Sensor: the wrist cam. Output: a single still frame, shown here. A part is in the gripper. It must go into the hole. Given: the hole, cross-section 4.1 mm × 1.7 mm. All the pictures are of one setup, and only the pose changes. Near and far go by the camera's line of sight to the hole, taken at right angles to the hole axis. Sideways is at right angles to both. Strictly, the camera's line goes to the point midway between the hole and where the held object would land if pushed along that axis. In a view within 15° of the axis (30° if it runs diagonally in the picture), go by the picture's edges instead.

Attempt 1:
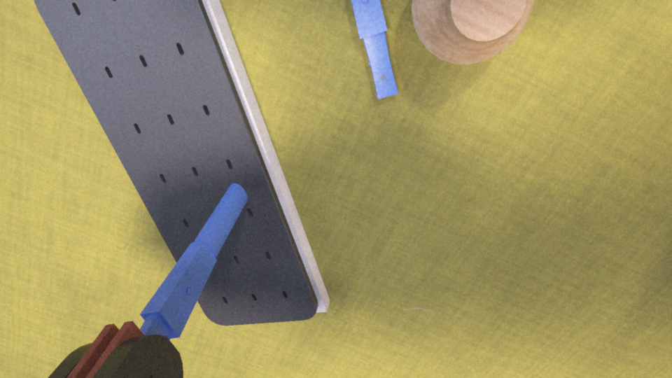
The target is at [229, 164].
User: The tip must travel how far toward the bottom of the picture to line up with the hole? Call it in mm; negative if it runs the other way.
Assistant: -9.3

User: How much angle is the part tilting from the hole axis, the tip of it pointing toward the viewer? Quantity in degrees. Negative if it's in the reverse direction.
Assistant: -1

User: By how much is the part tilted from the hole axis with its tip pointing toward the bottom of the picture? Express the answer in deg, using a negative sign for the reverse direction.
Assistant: -7
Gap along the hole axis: 1.5 mm

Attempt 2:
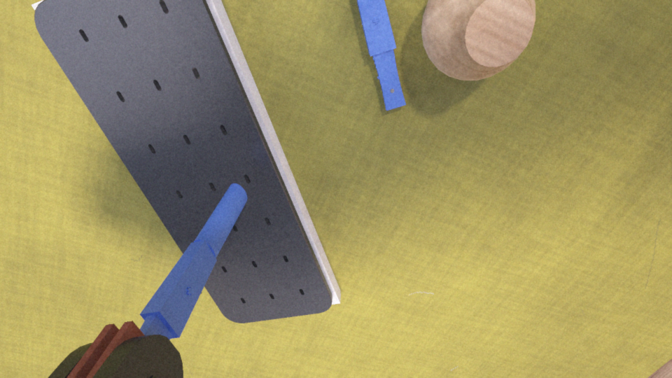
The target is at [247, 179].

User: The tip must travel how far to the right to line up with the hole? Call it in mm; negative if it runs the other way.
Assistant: 0.0

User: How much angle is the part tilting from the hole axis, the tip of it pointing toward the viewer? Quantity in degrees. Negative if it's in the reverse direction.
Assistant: 0

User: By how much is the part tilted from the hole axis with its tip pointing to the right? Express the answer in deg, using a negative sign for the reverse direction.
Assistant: 0
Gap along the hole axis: 5.1 mm

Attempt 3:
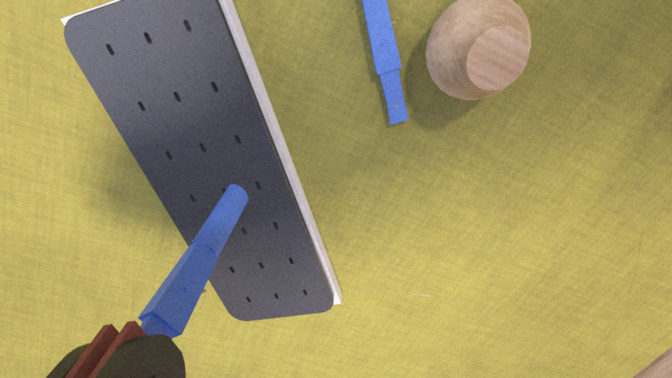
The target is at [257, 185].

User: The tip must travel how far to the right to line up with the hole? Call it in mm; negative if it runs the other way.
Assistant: +5.0

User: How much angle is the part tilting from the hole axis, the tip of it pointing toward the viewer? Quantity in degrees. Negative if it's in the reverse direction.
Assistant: 0

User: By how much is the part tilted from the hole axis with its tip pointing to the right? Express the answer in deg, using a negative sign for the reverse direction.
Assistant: 0
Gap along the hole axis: 11.7 mm

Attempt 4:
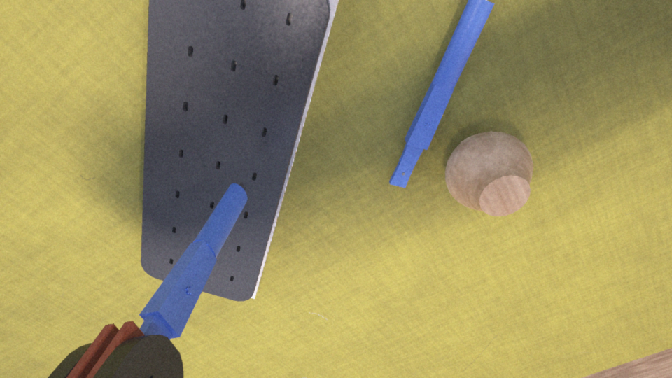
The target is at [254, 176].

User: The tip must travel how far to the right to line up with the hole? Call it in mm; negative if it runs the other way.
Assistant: +2.0

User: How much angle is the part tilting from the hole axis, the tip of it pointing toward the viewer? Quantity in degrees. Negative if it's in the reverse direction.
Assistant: 0

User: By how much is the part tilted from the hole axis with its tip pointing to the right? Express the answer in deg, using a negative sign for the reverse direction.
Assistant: 0
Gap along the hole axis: 14.2 mm

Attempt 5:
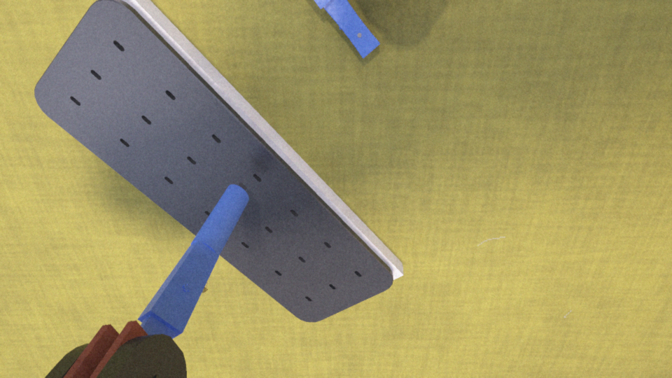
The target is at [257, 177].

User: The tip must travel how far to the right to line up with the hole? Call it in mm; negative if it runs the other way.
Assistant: +3.2

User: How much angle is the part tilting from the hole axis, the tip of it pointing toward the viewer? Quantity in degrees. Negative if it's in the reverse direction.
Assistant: -2
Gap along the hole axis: 6.2 mm
